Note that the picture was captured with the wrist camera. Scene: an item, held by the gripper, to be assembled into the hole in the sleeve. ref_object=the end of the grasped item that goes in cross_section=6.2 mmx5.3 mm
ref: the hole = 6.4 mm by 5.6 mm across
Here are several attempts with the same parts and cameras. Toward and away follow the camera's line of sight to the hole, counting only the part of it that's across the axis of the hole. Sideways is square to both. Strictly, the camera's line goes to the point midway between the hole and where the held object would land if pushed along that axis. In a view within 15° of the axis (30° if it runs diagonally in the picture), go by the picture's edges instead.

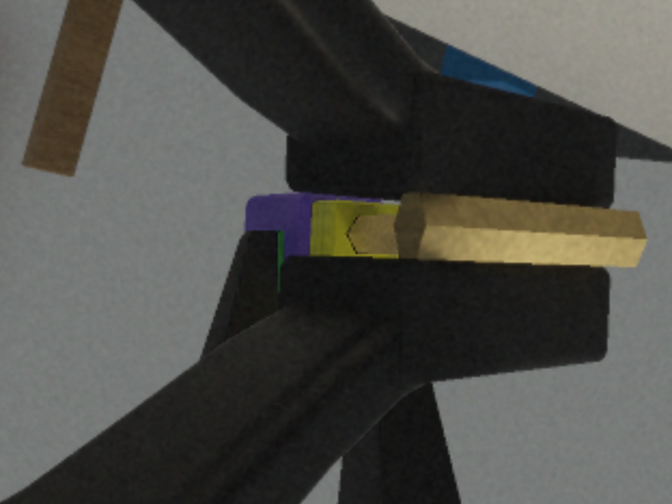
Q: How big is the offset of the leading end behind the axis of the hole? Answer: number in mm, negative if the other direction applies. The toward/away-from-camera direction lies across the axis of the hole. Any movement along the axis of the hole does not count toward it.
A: 0.0

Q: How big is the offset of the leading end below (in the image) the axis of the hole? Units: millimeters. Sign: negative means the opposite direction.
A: 0.0

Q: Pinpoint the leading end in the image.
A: x=367, y=234

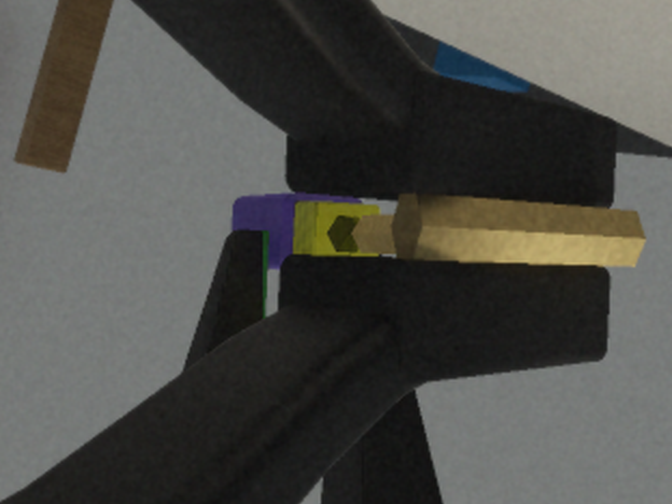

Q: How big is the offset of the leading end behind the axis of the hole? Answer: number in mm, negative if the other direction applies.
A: 0.0

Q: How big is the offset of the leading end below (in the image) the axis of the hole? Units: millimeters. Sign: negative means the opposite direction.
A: -0.1

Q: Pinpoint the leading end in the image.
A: x=371, y=234

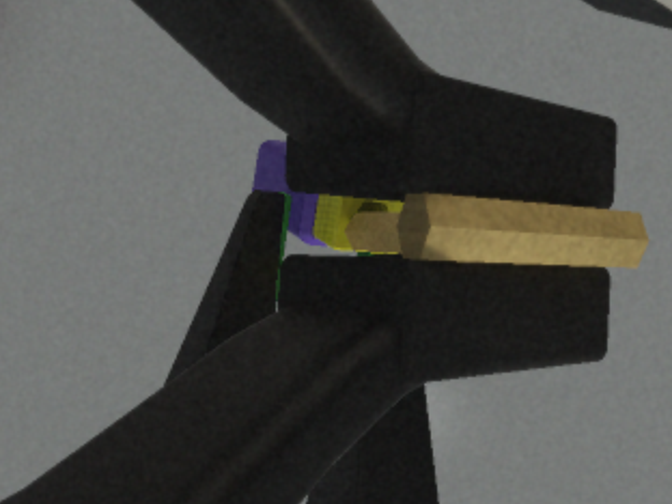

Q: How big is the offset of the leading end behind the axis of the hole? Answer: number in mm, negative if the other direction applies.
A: -0.5

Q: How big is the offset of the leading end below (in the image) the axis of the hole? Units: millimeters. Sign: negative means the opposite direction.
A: +1.9

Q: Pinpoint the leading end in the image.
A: x=363, y=232

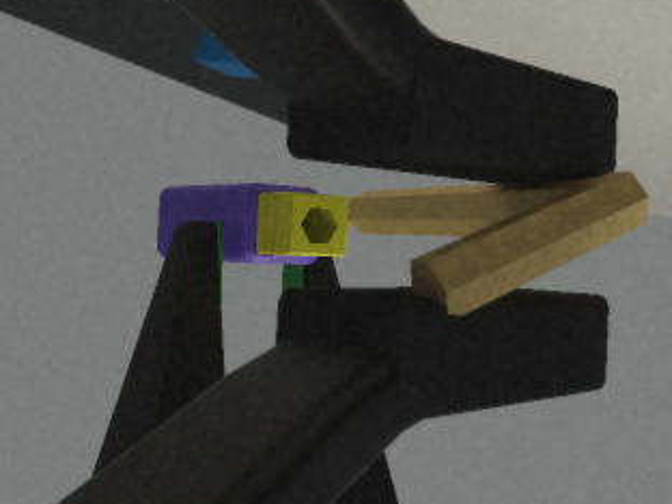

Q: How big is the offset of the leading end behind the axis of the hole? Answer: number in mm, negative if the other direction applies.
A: -0.7

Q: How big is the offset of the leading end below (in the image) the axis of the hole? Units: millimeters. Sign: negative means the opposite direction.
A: -1.9

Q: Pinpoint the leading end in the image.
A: x=364, y=212
